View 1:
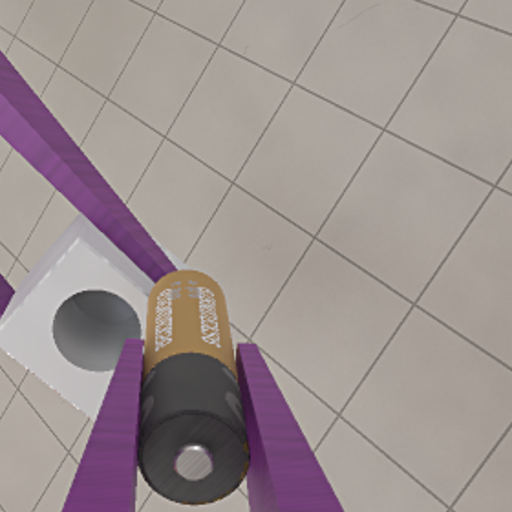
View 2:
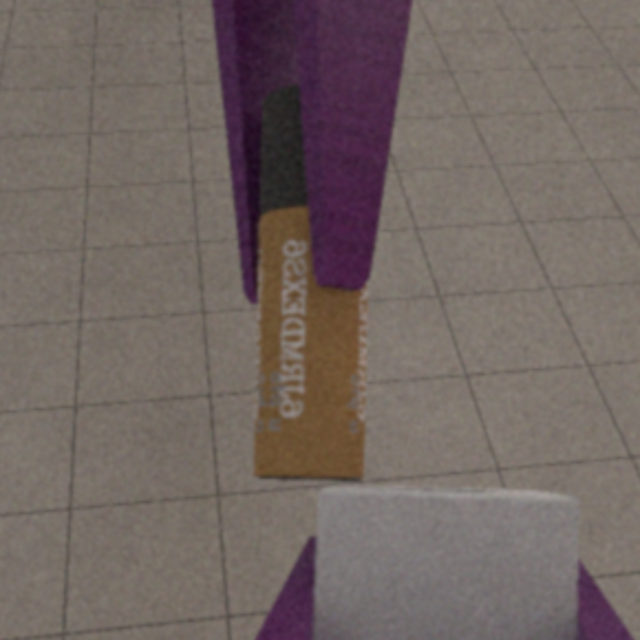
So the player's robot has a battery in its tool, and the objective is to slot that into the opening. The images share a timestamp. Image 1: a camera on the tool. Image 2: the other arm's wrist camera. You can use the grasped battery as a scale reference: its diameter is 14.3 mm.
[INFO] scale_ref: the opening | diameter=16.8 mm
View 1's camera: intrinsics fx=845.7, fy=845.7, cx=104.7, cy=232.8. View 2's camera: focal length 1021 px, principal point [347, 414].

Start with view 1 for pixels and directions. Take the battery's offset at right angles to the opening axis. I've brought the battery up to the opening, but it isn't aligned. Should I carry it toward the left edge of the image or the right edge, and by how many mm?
The left edge, 15.7 mm
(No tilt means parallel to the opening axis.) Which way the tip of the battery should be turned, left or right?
It should be turned to the right.
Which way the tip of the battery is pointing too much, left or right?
It points too much to the left.
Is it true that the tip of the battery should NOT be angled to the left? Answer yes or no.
yes
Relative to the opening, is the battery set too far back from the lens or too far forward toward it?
Too far forward toward the lens, 8.2 mm.
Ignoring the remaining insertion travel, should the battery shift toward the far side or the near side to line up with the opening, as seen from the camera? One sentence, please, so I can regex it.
It should shift toward the far side.
